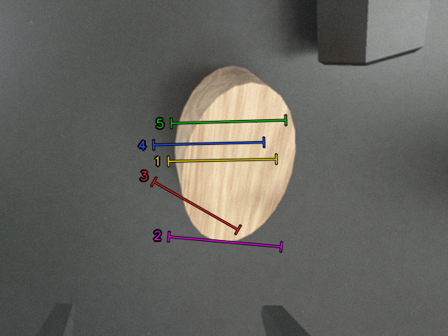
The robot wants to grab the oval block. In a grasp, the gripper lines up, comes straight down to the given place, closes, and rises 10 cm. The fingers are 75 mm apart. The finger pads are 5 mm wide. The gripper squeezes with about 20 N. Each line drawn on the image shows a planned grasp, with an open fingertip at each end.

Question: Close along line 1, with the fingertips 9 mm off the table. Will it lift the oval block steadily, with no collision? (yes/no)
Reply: yes
